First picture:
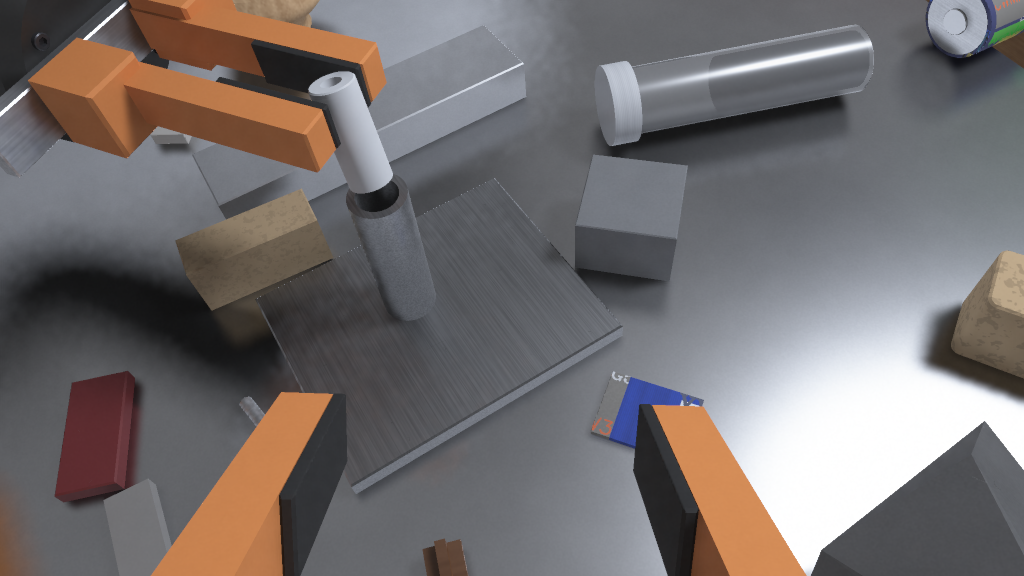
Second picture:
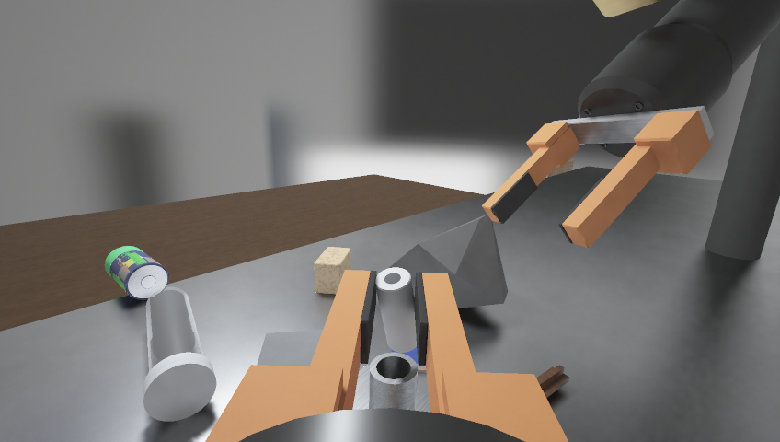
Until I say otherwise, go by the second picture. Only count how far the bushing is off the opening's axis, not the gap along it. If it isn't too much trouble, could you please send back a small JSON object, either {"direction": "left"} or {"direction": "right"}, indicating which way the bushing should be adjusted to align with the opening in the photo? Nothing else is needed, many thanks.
{"direction": "left"}
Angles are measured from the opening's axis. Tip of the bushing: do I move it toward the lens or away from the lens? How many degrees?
Toward the lens, 15°
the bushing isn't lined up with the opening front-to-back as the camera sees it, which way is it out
back, away from the camera
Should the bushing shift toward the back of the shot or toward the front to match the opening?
Toward the front
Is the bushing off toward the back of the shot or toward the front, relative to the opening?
Toward the back
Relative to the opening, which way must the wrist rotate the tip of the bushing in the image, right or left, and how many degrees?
Left, 9 degrees
